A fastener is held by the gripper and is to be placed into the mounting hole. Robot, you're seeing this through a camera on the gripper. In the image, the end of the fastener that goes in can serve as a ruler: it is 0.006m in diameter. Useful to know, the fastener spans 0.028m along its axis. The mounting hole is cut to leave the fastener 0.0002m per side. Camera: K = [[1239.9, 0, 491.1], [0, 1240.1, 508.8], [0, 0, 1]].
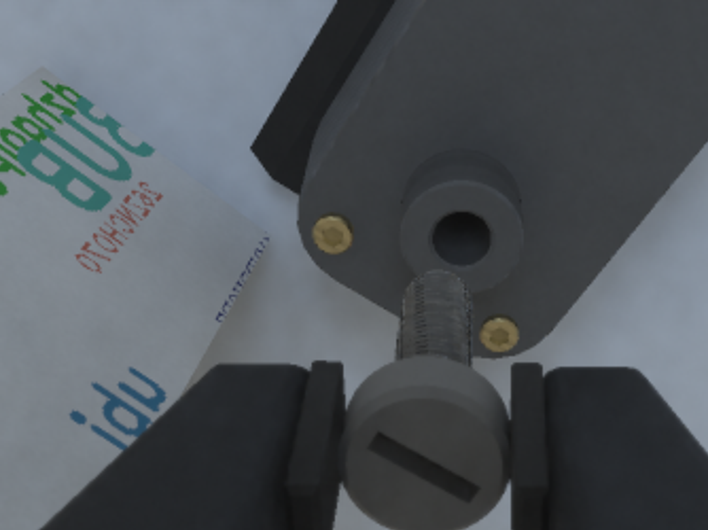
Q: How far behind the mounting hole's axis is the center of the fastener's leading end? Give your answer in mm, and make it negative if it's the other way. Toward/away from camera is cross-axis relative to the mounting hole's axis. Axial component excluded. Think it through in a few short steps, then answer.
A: Tip at [438, 302], mounting hole at [461, 240]
Gap along the axis ≈ 30.9 mm
Pushed straight in, it lands at [441, 158]
Its miss has a component of 82.4 px toward the viewer
Scale that way ≈ 8.86 px/mm
Offset = 82.4 / 8.86 = 9.3 mm
Answer: -9.3
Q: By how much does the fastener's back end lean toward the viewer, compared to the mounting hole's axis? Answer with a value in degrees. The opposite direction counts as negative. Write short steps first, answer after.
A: Tip at [438, 302]
20 mm back along its center line: [429, 411]
If it were straight, that would be at [434, 437]
The difference has a component of 25.2 px toward the viewer
At about 11.67 px/mm, that's 25.2 / 11.67 = 2.2 mm
Its back end leans asin(2.2 / 20) = 6° that way, so its tip points away from the viewer
Answer: 6
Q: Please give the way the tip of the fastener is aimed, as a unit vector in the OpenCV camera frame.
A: [0.00, -0.53, 0.85]
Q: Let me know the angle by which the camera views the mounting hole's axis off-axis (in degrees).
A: 26°
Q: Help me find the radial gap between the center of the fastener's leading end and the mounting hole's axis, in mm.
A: 9.6 mm
